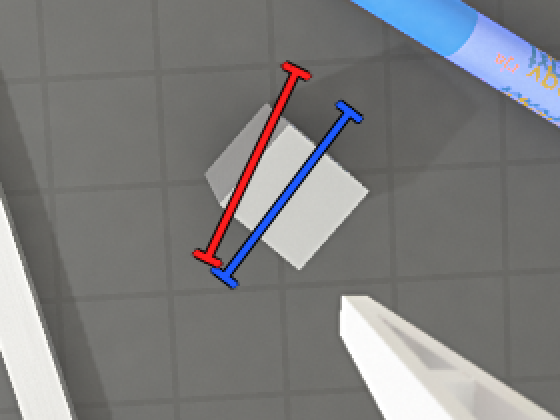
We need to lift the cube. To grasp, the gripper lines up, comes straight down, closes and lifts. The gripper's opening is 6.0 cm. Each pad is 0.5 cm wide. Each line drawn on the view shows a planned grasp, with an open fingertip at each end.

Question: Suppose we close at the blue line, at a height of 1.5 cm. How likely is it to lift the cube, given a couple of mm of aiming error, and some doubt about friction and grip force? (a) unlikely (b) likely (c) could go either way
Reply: b
